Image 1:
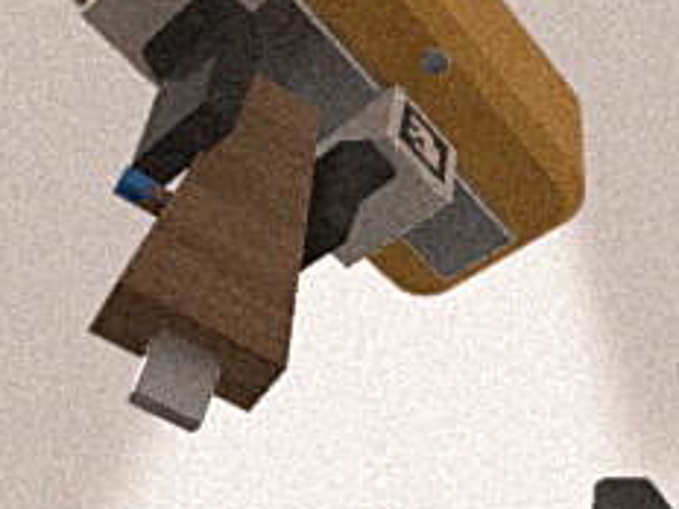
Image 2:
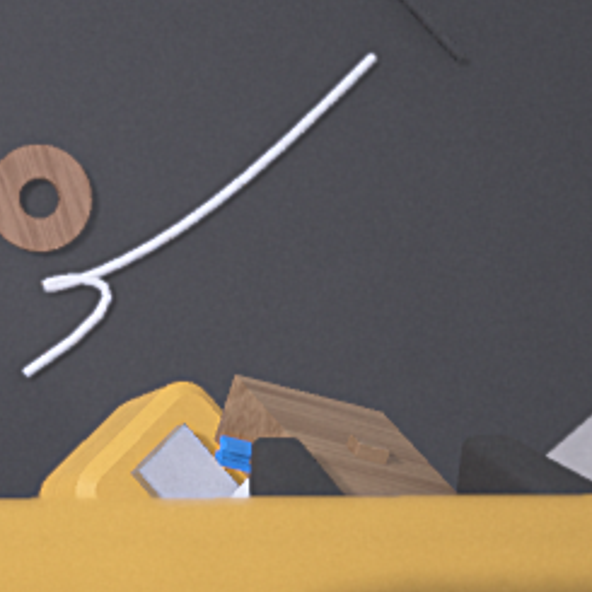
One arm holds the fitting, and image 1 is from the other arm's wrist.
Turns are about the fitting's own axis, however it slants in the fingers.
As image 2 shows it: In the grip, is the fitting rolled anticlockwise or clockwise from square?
clockwise

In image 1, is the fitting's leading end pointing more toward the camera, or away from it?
toward

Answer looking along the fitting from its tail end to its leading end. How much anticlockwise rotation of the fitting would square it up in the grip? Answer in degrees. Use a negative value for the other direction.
15
